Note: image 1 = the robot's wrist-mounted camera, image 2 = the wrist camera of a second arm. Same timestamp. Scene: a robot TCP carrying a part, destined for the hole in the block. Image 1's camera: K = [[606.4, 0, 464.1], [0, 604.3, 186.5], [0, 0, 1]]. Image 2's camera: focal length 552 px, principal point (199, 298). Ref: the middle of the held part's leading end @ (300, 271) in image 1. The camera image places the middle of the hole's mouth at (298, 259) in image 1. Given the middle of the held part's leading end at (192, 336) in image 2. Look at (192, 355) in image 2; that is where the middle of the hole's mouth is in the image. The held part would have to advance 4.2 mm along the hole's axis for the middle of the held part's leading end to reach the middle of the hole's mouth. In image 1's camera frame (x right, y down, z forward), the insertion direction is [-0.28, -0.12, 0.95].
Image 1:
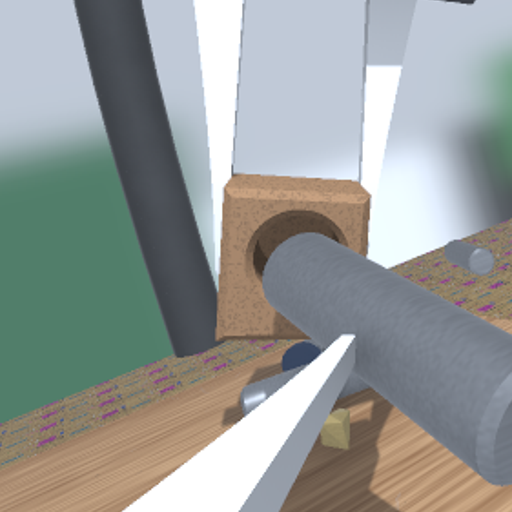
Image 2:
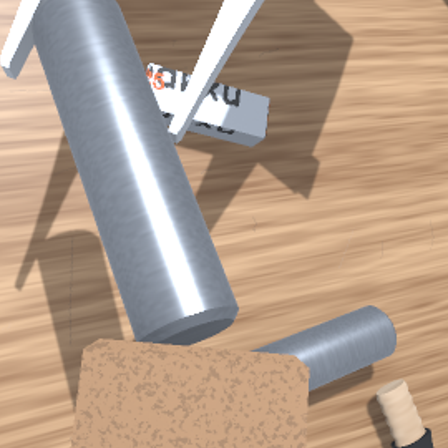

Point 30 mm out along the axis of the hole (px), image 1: (301, 290)
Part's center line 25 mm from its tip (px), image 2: (154, 234)
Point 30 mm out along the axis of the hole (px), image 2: (204, 218)
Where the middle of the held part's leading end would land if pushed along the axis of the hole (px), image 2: (190, 356)
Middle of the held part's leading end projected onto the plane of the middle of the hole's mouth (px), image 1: (300, 267)
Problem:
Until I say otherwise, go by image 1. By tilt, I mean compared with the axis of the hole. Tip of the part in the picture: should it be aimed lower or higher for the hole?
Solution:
lower
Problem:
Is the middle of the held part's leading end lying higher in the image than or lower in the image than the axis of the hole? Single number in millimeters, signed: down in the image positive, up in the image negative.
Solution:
2.4
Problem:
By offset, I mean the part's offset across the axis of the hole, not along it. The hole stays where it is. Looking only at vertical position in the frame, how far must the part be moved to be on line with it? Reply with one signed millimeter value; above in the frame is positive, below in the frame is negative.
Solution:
+2.4 mm
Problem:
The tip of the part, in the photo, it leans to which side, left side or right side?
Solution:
left
